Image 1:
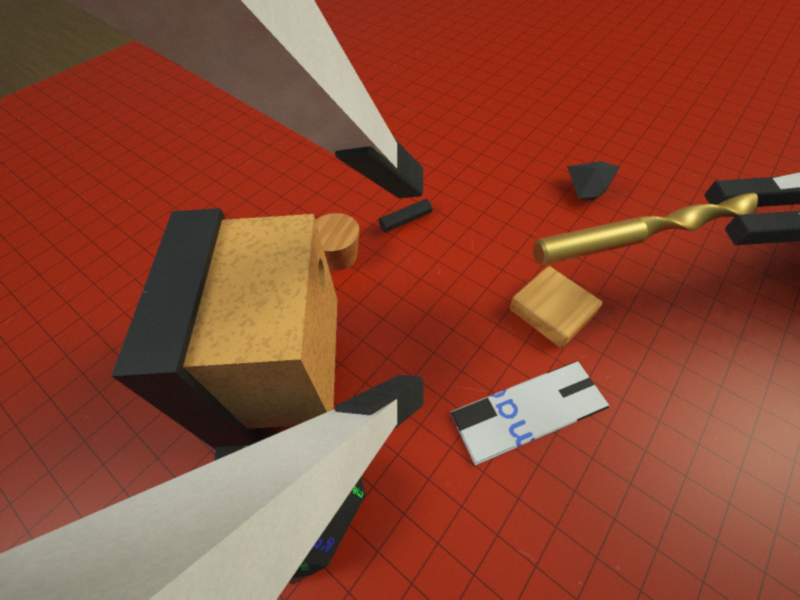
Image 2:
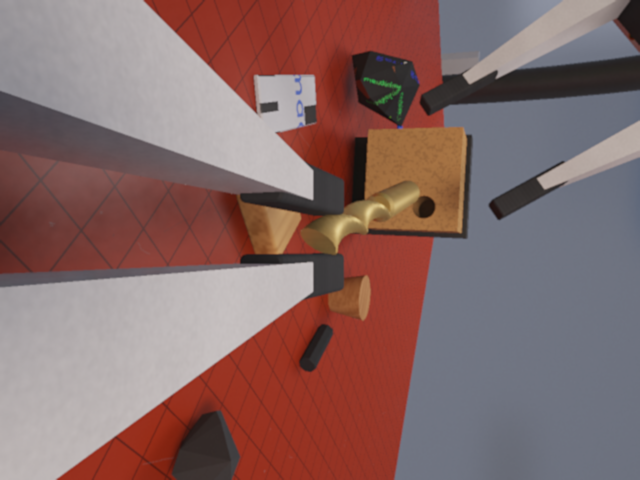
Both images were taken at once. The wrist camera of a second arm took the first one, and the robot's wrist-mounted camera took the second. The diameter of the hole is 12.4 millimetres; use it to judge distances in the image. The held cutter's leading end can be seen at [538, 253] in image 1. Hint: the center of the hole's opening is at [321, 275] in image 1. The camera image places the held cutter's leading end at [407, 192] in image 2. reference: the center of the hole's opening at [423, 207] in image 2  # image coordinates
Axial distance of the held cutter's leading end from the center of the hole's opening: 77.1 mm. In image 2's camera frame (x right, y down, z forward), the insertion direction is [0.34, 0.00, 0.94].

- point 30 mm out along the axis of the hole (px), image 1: [405, 270]
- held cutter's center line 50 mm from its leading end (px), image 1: [659, 225]
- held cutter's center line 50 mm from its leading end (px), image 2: [371, 212]
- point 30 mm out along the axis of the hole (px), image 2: [415, 202]
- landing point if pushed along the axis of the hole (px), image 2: [431, 208]
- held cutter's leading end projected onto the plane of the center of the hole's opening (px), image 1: [319, 267]

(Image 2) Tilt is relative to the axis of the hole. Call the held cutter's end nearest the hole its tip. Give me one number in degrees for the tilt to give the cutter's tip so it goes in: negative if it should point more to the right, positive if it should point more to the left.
+3°

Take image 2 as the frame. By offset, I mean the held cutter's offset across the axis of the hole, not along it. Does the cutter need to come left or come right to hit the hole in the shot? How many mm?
Left, 4.3 mm

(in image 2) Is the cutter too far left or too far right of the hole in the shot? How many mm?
Right, 4.3 mm

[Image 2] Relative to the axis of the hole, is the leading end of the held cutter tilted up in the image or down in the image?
up

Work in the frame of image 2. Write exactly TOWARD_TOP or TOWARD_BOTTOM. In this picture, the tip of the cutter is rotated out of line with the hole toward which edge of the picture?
TOWARD_TOP

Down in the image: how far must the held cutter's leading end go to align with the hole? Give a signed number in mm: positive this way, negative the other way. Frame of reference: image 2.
-0.7

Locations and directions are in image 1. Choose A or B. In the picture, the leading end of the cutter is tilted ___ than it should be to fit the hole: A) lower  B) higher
A

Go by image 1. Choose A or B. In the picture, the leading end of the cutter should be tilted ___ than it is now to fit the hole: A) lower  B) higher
B
